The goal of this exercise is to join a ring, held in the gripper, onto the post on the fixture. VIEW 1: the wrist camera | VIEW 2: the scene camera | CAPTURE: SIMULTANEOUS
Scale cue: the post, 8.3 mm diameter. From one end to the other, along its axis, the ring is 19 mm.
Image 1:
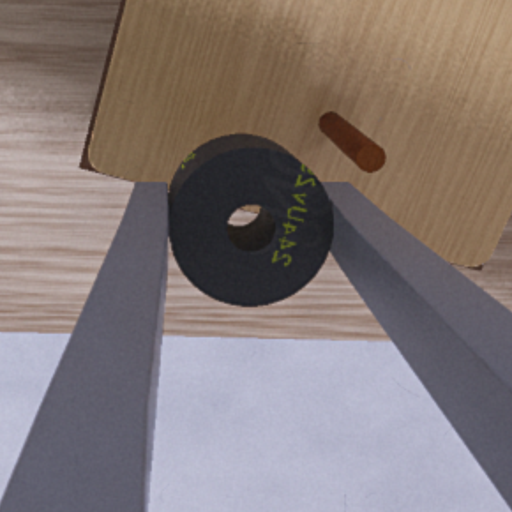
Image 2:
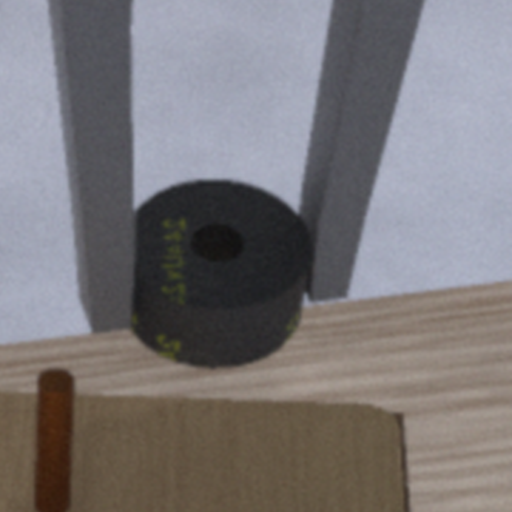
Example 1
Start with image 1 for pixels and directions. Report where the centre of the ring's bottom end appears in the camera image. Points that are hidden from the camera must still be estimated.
(239, 204)
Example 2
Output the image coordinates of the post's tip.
(371, 158)
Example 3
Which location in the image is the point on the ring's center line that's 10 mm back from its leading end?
(245, 216)
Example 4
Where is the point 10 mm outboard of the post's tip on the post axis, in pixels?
(385, 171)
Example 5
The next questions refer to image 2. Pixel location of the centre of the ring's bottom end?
(210, 303)
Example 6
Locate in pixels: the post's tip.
(56, 380)
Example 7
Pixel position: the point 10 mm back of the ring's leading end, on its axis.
(214, 271)
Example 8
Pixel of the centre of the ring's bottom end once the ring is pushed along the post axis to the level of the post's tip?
(209, 323)
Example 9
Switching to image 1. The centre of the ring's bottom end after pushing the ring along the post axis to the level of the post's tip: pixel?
(236, 196)
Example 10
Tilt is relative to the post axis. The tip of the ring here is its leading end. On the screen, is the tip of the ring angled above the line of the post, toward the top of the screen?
No
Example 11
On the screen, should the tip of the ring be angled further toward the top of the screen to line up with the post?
Yes
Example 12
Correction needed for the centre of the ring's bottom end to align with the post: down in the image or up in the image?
Up
